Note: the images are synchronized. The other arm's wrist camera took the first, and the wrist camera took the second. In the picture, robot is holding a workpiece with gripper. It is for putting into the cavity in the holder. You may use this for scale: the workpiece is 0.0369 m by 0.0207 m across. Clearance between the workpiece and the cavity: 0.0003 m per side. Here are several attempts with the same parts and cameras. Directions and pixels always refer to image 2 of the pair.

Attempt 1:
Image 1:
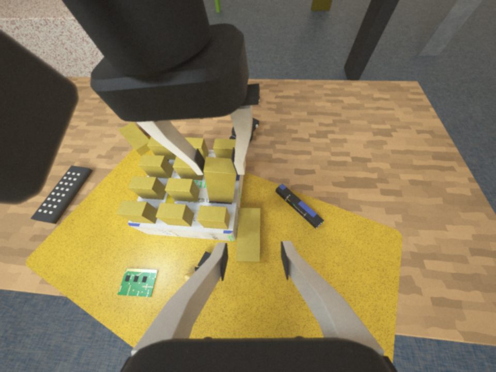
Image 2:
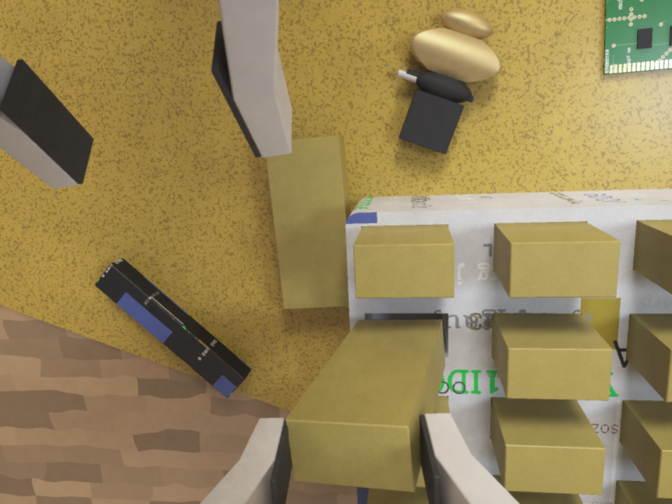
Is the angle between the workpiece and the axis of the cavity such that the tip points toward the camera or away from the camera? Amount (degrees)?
0°
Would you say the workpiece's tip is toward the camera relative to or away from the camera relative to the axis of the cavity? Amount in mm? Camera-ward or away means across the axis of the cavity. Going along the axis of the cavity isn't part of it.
Toward, 0.5 mm

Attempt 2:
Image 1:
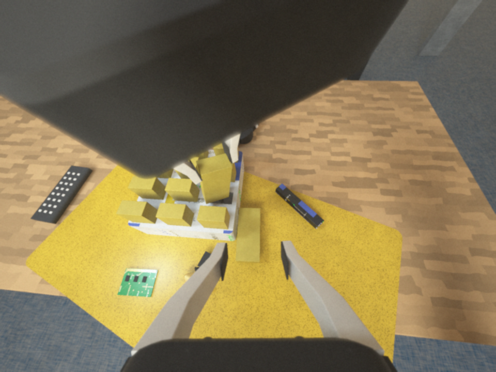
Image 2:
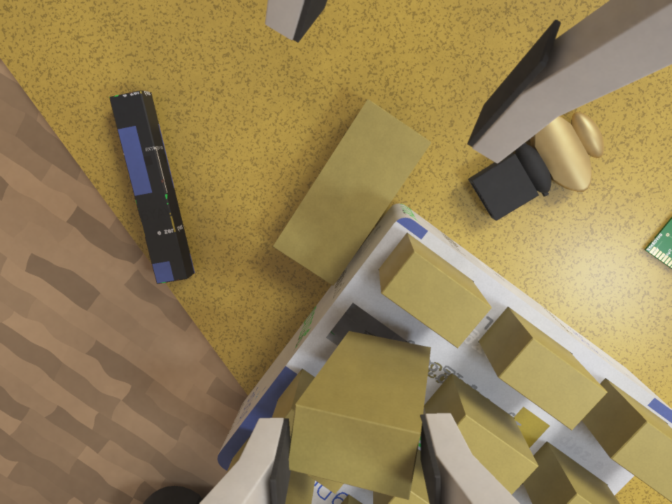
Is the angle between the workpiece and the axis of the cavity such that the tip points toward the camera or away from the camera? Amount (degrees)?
Away, 6°
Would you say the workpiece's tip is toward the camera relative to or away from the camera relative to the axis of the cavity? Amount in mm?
Away, 4.7 mm

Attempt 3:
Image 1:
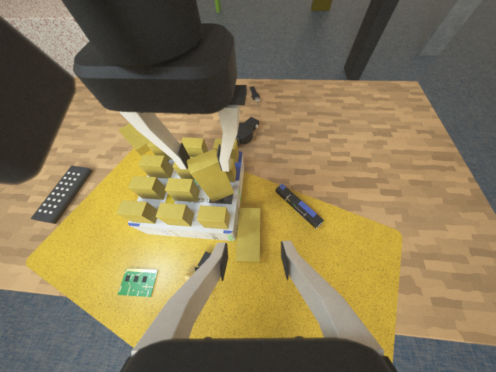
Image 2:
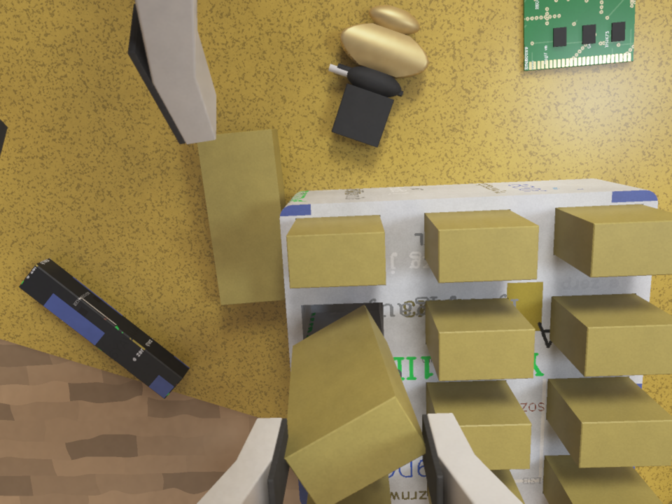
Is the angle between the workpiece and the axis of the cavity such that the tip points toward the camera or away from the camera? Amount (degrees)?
Away, 2°
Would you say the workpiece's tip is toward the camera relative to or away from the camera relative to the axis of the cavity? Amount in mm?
Away, 5.0 mm

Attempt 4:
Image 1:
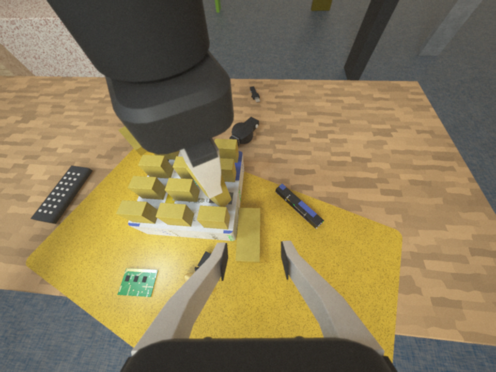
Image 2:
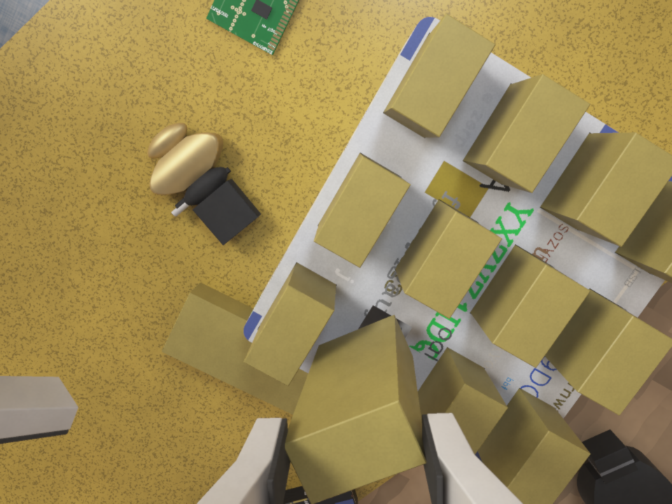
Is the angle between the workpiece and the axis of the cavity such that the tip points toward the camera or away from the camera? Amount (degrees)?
Away, 3°
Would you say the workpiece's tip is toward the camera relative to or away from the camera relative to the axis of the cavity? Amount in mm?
Toward, 4.2 mm

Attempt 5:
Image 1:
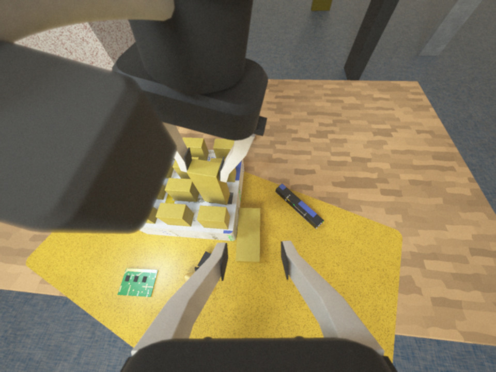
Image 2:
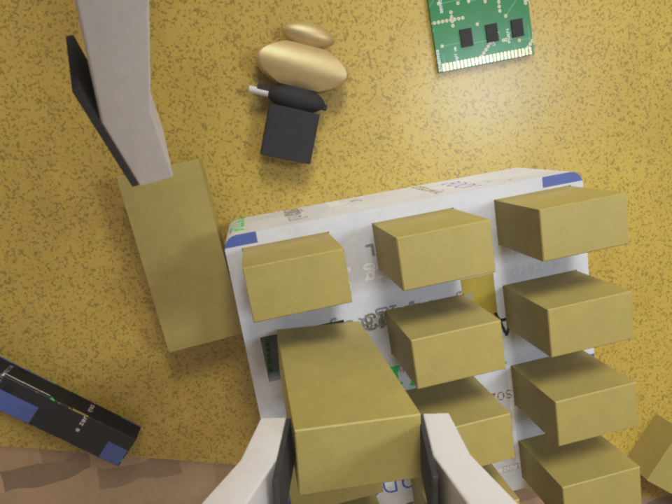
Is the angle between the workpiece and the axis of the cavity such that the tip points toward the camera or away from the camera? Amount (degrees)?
0°
